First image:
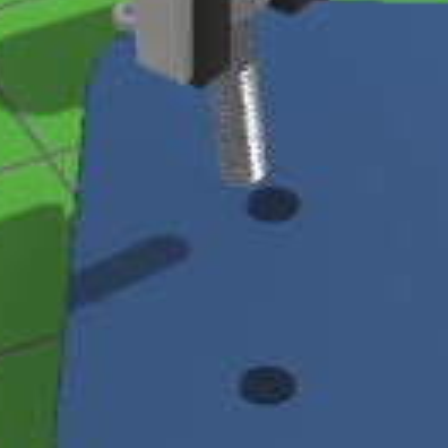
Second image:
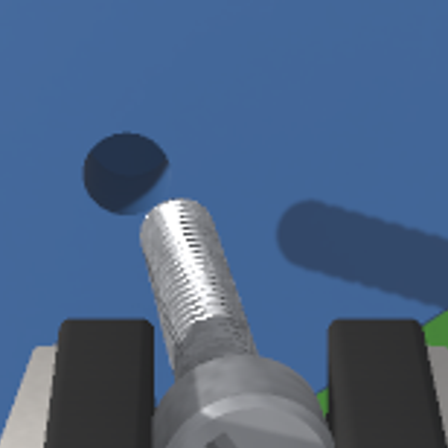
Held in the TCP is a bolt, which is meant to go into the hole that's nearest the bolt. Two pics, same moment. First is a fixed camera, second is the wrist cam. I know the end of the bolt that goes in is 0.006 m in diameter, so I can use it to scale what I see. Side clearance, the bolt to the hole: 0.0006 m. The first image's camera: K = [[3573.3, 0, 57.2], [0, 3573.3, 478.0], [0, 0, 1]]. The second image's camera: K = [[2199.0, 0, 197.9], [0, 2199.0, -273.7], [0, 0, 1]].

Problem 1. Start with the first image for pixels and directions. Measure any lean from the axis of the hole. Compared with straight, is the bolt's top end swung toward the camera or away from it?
The top end is swung toward the camera.
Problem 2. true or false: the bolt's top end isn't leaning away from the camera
true
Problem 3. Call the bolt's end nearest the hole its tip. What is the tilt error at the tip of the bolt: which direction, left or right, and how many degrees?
Right, 5°
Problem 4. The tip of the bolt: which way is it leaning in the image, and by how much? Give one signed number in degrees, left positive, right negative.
-5°
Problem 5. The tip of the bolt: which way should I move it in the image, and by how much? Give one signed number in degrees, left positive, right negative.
5°
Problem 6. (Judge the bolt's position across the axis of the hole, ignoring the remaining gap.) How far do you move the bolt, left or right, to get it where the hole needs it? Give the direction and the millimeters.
3.7 mm right
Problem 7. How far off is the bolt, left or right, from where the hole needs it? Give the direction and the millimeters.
3.7 mm left
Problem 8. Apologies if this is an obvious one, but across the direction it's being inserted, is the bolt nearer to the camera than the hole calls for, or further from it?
nearer
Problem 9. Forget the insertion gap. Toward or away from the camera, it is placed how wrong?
Too much toward the camera
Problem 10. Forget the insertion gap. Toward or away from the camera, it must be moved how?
Away from the camera
